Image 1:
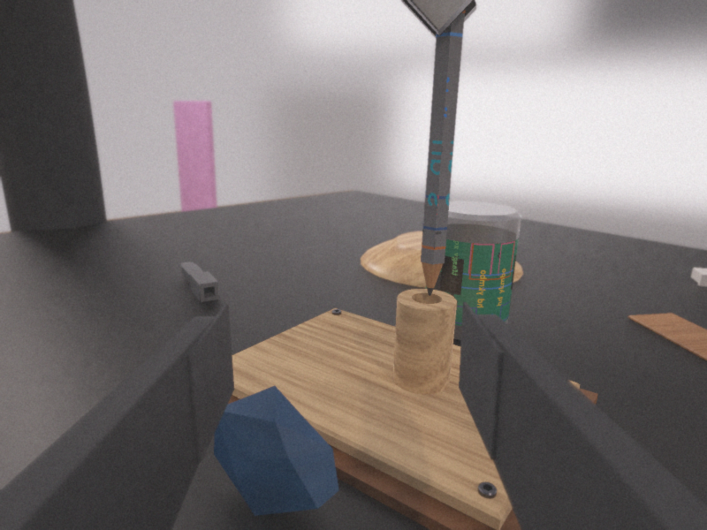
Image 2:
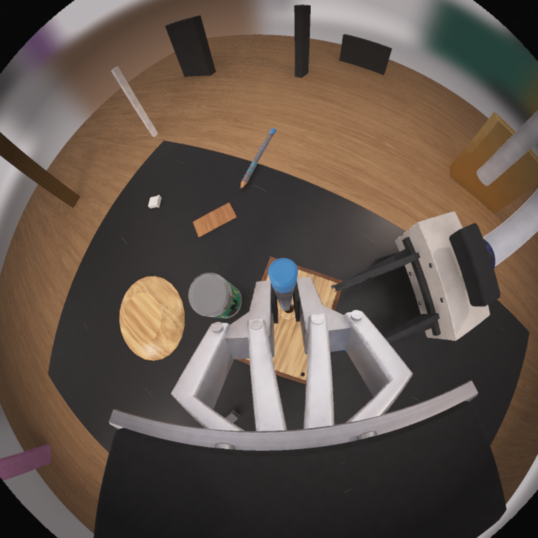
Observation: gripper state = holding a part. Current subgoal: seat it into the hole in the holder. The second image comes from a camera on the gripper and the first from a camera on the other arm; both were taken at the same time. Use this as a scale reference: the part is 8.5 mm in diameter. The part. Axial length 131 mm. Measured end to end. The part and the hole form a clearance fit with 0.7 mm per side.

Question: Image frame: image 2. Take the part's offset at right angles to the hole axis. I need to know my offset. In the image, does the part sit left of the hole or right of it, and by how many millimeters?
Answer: Left of it, 2.7 mm
